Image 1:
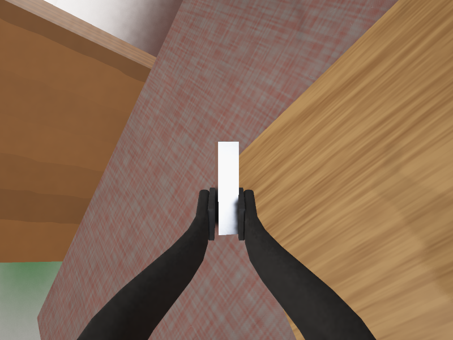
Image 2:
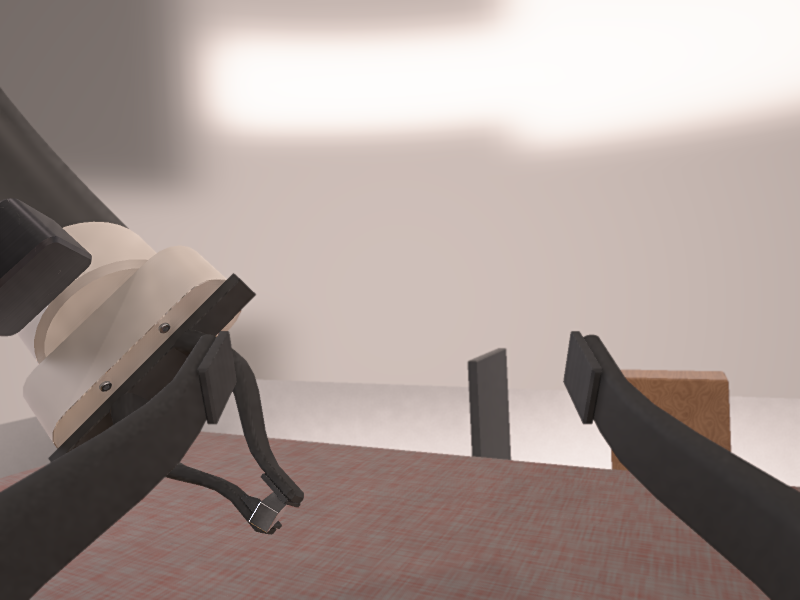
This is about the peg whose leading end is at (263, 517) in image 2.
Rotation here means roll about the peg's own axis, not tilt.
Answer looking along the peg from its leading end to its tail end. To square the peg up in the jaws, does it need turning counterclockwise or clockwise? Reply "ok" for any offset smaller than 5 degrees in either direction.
clockwise
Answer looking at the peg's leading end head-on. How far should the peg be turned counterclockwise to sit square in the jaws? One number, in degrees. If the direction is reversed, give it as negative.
-12
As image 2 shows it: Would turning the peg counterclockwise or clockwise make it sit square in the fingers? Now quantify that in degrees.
12 degrees clockwise
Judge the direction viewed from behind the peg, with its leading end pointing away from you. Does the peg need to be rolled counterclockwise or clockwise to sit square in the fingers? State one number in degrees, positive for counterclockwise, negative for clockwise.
+12
